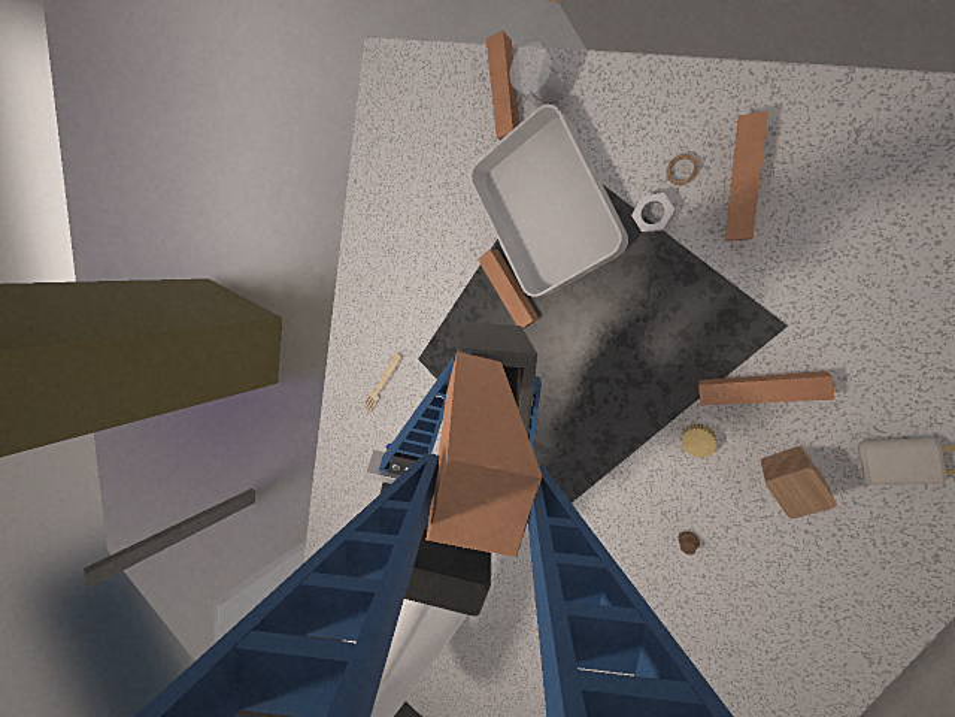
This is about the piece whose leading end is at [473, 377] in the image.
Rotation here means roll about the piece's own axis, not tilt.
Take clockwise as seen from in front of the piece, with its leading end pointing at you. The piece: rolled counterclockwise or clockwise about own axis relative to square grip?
Counterclockwise
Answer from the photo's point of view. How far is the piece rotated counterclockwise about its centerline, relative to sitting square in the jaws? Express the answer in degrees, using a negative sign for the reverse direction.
-9.4
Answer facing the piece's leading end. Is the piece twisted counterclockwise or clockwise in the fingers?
Counterclockwise
